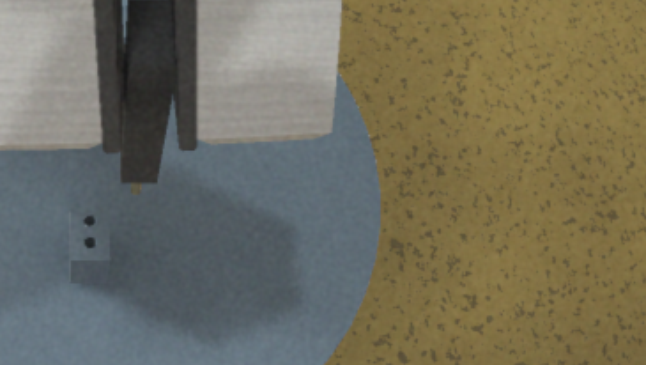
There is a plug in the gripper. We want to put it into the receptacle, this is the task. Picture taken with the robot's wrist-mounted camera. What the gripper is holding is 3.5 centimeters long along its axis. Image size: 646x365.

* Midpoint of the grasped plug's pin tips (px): (135, 178)
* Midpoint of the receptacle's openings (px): (90, 231)
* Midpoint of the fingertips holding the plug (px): (148, 100)
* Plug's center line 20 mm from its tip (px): (143, 108)
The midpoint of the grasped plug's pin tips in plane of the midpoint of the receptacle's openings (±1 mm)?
No
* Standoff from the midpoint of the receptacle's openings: 14 mm
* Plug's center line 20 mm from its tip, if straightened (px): (151, 106)
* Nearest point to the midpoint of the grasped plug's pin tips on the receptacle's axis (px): (93, 197)
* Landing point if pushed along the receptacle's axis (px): (127, 214)
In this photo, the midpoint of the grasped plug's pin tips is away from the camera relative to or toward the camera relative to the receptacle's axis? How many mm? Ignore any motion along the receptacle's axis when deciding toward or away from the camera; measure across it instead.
4 mm away
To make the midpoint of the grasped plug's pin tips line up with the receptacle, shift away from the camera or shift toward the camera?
Toward
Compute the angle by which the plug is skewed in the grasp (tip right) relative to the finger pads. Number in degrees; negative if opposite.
-4.4
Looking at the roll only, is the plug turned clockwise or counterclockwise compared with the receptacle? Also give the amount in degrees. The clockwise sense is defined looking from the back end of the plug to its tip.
1.3° clockwise
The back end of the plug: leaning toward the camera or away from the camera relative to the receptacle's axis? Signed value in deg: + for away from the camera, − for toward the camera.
-1.4
